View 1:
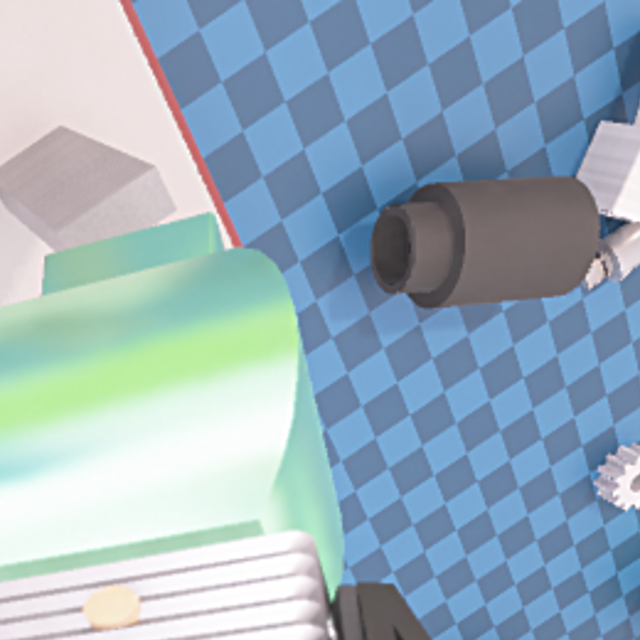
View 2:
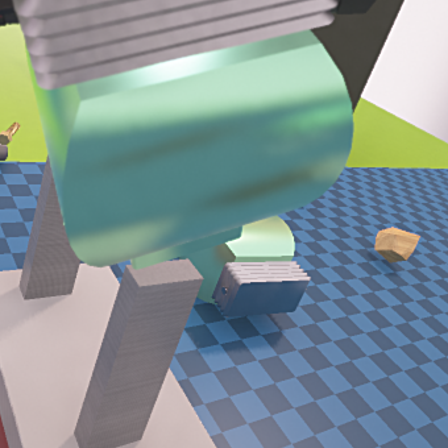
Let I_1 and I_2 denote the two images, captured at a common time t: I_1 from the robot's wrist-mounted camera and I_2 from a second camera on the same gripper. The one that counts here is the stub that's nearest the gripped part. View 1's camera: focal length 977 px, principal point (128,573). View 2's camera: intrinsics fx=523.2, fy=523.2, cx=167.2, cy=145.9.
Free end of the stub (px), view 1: (118,221)
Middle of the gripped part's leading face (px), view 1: (141,272)
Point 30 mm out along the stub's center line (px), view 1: (176,257)
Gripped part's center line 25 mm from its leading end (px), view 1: (141,382)
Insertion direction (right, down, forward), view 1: [-0.30, -0.48, 0.82]
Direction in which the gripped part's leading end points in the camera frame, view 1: [0.00, -0.84, 0.55]
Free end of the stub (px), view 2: (165,271)
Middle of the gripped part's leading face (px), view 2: (178,227)
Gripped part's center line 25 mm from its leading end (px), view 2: (176,166)
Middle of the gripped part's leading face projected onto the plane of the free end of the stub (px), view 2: (159,281)
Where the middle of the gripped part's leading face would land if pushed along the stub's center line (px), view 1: (110,249)
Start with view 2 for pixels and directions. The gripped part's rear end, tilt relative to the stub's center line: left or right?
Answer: Left
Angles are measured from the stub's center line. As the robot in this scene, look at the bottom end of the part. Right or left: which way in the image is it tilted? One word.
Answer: right
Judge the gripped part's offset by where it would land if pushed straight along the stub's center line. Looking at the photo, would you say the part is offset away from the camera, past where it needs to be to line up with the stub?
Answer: No
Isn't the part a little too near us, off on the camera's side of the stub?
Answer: Yes
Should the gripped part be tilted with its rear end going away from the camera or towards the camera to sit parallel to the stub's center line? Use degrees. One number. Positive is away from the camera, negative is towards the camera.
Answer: 30
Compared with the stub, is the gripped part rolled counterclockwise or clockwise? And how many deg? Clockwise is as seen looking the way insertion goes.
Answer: Clockwise, 8 degrees
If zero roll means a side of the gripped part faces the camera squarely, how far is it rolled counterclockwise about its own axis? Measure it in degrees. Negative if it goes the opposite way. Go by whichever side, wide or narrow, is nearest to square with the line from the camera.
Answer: 17
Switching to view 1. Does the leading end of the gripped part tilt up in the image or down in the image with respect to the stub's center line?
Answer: Up
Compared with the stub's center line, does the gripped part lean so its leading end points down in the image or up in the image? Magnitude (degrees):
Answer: Up, 26 degrees
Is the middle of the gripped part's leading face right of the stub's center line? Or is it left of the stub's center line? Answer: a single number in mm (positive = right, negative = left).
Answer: -1.5
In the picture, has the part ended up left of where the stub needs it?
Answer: Yes
